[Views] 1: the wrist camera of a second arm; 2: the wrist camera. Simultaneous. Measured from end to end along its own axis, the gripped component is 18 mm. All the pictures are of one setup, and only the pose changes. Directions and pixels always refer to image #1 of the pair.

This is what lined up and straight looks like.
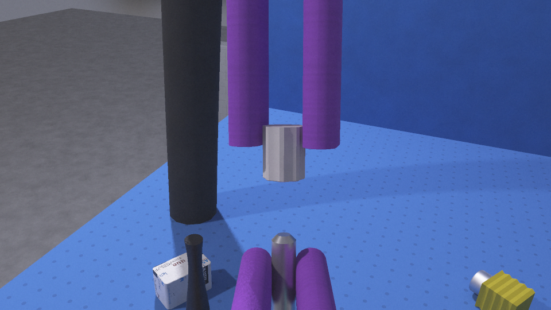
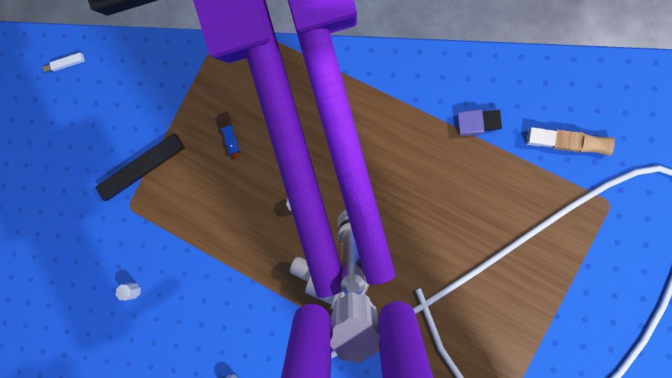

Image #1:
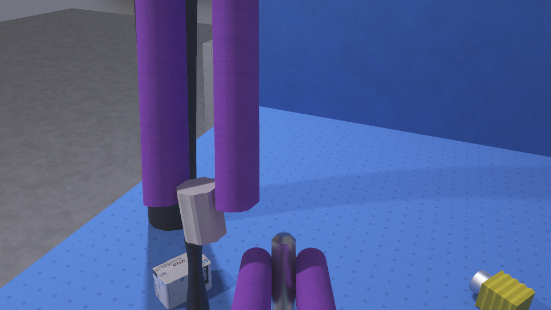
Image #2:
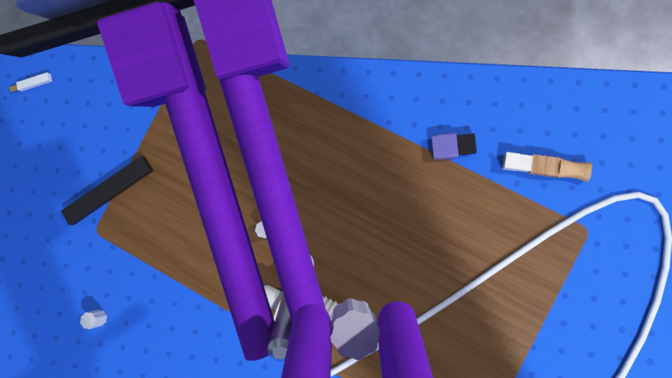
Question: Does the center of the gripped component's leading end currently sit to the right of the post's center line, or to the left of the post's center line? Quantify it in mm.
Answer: left, 27.1 mm
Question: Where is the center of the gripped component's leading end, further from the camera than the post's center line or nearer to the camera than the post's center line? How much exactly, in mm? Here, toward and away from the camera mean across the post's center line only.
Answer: nearer, 3.2 mm
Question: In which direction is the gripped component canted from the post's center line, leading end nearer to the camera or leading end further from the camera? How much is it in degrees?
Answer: further, 11°

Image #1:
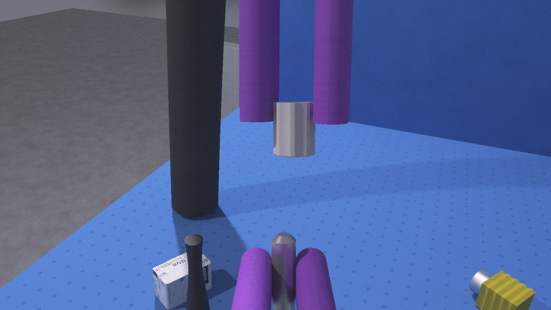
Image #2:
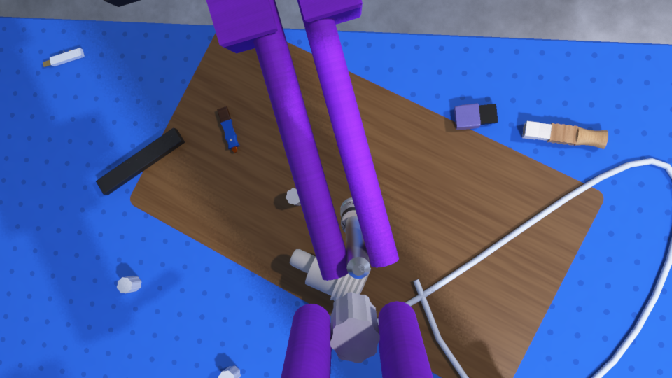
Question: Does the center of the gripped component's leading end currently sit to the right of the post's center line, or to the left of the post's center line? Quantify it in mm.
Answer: right, 3.5 mm
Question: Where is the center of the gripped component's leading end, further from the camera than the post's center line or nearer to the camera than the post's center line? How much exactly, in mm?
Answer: further, 2.8 mm
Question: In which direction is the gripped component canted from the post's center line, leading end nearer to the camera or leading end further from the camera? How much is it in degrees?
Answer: 0°

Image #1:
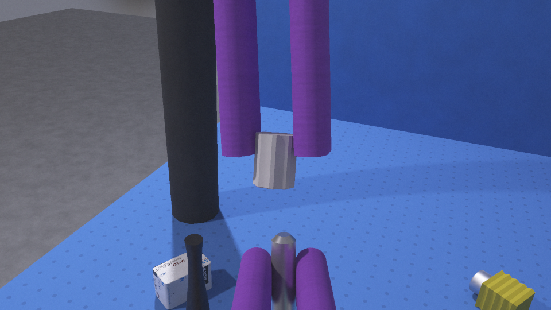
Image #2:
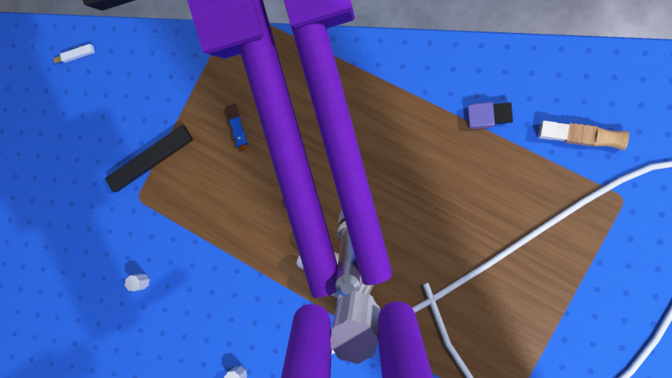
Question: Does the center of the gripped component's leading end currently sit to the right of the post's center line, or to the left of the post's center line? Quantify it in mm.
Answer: left, 3.6 mm
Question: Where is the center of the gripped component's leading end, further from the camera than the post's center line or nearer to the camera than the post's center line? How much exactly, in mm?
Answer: further, 1.0 mm
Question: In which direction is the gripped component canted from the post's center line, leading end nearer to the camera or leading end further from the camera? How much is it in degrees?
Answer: nearer, 1°

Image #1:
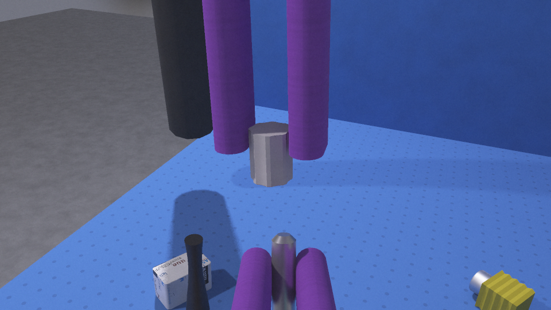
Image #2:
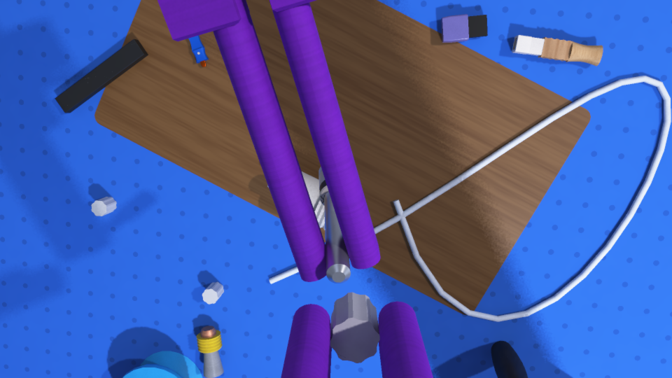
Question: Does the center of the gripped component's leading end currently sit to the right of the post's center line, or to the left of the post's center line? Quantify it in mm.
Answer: left, 4.2 mm
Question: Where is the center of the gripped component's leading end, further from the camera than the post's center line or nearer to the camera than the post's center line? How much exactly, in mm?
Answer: further, 0.3 mm
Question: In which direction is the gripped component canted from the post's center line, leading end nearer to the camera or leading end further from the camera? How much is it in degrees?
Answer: further, 15°

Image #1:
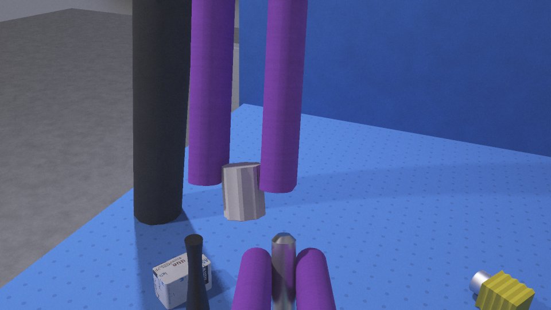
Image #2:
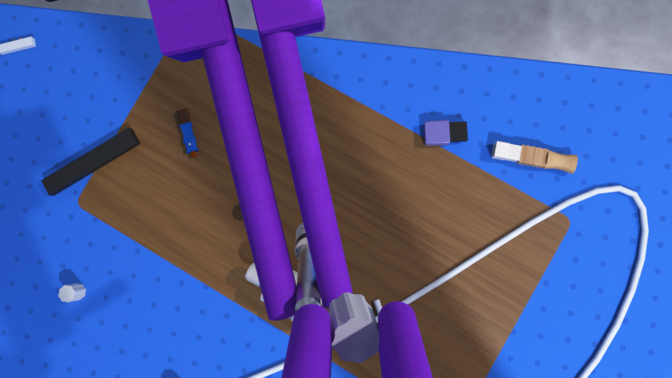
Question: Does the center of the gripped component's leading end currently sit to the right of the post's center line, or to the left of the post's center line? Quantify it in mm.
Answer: left, 13.6 mm
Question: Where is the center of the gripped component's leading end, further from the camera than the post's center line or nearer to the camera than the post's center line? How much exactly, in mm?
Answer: further, 0.9 mm
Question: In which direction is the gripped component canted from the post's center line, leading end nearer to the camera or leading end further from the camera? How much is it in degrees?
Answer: nearer, 1°
